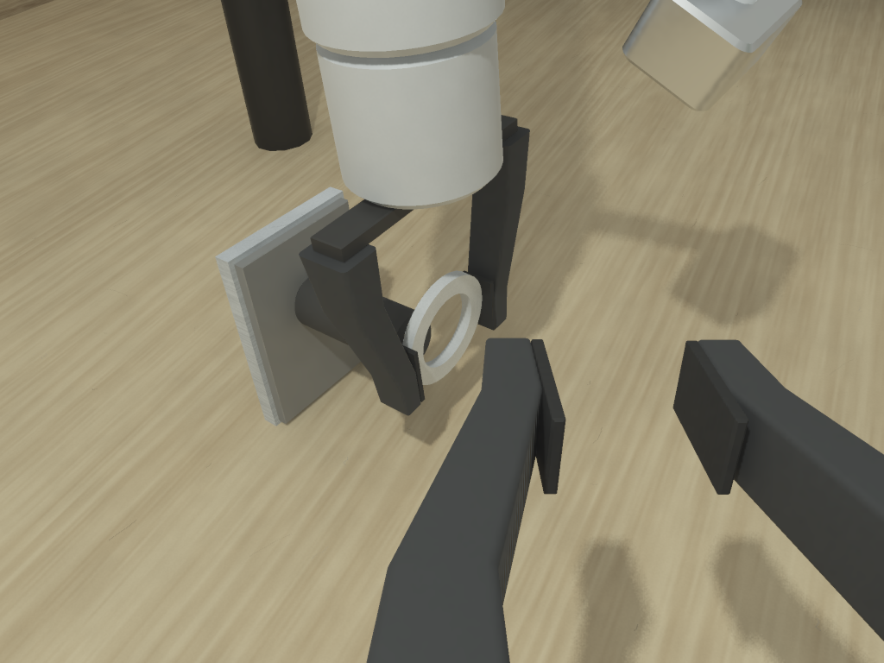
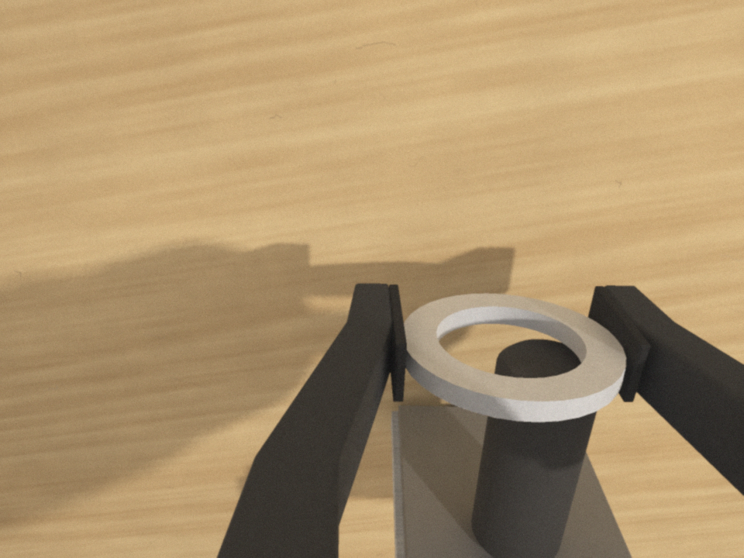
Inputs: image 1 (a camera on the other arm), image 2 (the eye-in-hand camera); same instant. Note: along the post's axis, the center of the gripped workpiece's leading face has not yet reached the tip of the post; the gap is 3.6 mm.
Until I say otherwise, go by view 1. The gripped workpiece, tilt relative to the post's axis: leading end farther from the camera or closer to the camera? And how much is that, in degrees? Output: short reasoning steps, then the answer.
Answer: Leading end at (438, 326)
10 mm back along its center line: (457, 335)
If it were straight, that would be at (457, 334)
The difference has a component of 0.8 px farther from the camera
At about 1.18 px/mm, that's 0.8 / 1.18 = 0.7 mm
Its tail end leans asin(0.7 / 10) = 4° that way, so its leading end points closer to the camera
Answer: 4° closer

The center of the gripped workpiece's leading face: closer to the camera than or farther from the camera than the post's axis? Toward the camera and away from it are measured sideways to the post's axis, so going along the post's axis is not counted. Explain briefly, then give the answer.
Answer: View 1: leading end at (438, 326), post at (415, 342)
View 2: leading end at (507, 357), post at (550, 363)
Let g be the gap along the axis, d the offset away from view 1's camera, and s the offset downward in view 1
s ≈ -10.2 mm
In view 1 it looks 6.0 mm out along the axis: 0.85 g + 0.53 d + 0.01 s = 6.0
In view 2 it looks -9.7 mm across the axis (right is positive): -0.9 d + 0.44 s = -9.7
Solving: g = 3.6 mm, d = 5.8 mm
Answer: Farther

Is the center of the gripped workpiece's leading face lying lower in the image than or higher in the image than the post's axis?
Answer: Higher
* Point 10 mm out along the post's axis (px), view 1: (434, 351)
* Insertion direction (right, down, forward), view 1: [-0.79, -0.33, 0.51]
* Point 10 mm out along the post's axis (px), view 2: (557, 329)
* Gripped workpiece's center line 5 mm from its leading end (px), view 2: (509, 338)
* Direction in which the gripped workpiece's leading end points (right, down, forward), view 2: [-0.02, 0.92, 0.39]
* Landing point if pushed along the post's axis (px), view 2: (505, 369)
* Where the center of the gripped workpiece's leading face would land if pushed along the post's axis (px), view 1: (431, 323)
